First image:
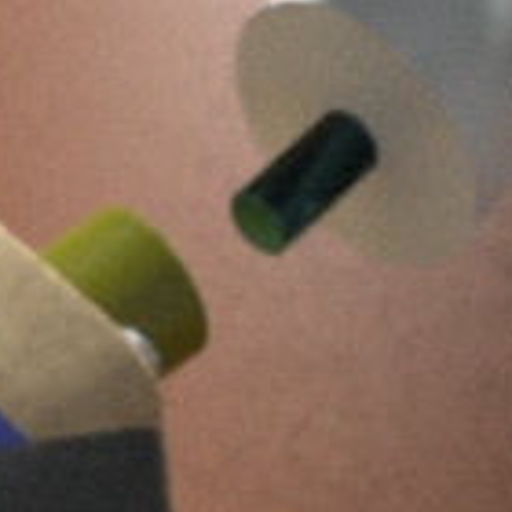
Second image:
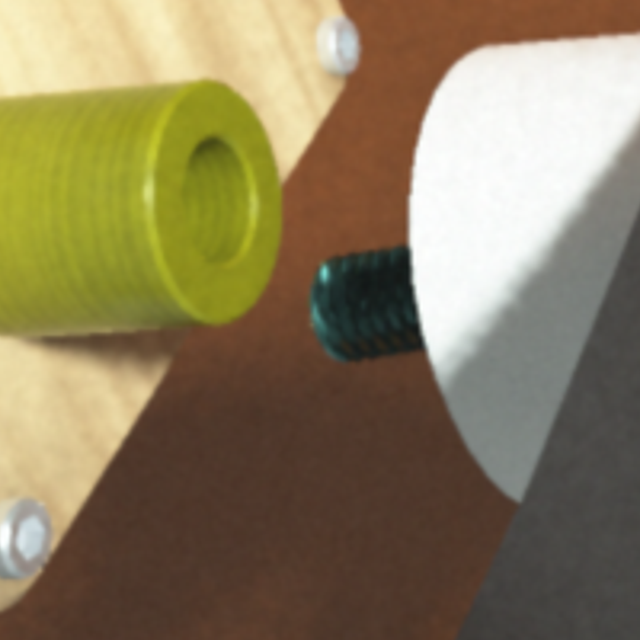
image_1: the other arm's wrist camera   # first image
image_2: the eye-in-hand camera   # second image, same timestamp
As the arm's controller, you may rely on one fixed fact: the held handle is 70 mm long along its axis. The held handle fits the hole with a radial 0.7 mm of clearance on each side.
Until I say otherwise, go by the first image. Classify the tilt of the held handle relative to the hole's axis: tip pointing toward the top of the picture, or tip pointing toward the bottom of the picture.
down
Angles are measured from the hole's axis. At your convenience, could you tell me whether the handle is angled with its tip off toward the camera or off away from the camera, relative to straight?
Toward
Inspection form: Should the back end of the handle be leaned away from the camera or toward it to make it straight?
The back end should be leaned 4° toward the camera.
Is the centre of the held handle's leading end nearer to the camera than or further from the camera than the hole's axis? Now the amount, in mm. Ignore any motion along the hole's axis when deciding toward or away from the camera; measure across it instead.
nearer, 8.5 mm
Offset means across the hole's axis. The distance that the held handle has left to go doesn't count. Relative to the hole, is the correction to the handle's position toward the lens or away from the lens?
Away from the lens
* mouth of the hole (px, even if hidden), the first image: (154, 279)
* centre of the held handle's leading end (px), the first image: (256, 226)
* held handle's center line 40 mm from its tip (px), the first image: (490, 13)
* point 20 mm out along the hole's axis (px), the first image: (292, 181)
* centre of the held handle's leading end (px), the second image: (338, 310)
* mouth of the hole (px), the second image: (221, 200)
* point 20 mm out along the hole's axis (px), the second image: (479, 181)
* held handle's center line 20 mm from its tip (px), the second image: (592, 266)
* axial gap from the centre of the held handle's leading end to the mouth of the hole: 9.2 mm
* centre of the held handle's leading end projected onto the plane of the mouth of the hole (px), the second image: (219, 318)
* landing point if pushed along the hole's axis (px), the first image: (189, 273)
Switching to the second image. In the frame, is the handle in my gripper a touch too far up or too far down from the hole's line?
down
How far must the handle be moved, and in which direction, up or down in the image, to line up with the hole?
8.5 mm up
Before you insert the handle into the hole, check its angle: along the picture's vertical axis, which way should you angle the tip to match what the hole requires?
Up
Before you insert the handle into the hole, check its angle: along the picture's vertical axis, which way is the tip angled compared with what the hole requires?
Down
